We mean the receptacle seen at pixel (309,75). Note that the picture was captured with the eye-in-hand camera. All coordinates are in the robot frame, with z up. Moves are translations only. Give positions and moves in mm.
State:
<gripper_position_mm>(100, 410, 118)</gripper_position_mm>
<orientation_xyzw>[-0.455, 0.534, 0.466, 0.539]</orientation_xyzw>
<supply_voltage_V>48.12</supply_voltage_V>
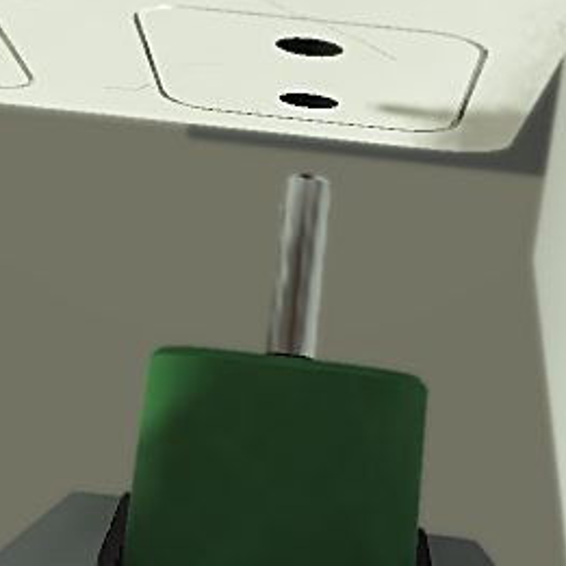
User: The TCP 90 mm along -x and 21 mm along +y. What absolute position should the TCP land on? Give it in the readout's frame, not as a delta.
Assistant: (10, 431, 118)
